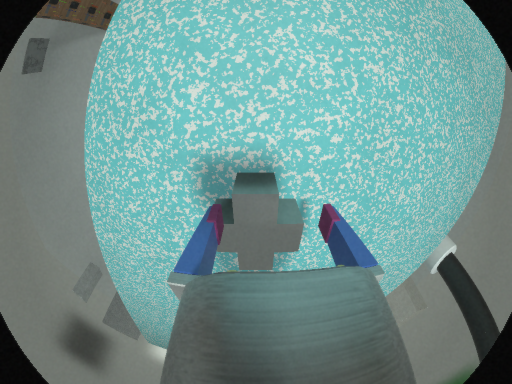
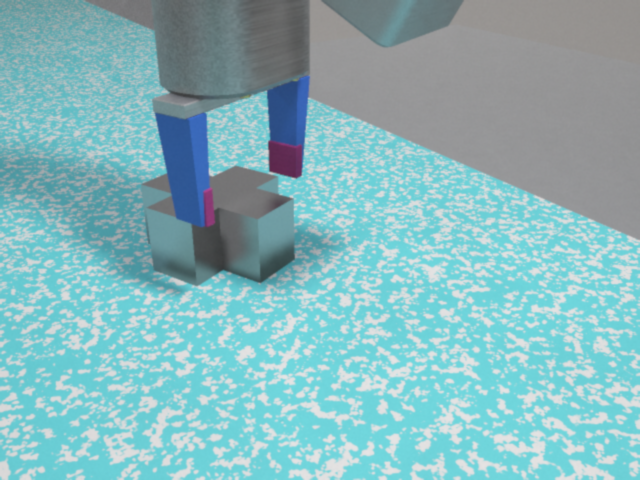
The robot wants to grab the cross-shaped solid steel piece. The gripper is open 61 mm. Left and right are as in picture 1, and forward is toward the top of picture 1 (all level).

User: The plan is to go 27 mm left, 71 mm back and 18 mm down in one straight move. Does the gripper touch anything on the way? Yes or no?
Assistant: Yes
